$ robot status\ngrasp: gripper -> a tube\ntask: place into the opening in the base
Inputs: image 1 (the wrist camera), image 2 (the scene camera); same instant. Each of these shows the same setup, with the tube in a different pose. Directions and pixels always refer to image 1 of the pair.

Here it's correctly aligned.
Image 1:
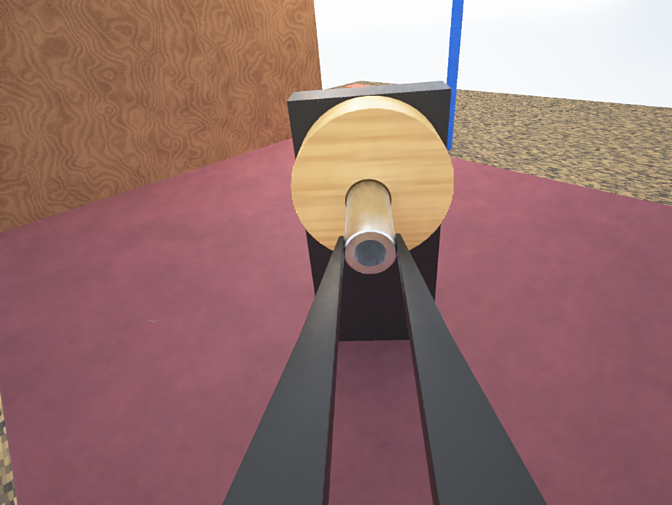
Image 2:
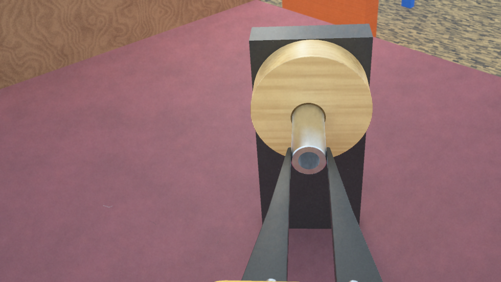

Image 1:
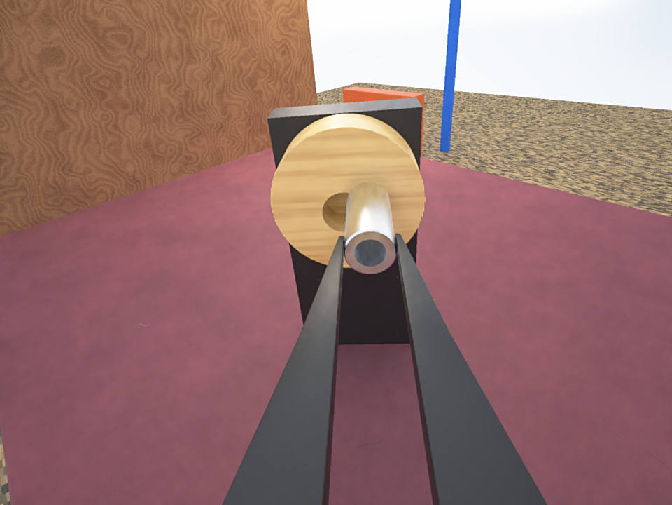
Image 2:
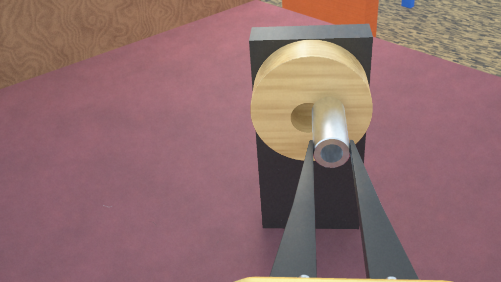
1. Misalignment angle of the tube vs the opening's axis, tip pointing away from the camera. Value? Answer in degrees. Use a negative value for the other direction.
1

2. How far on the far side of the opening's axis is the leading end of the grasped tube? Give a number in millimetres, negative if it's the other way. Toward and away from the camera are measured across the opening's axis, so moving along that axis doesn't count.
-9.8
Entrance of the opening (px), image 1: (344, 212)
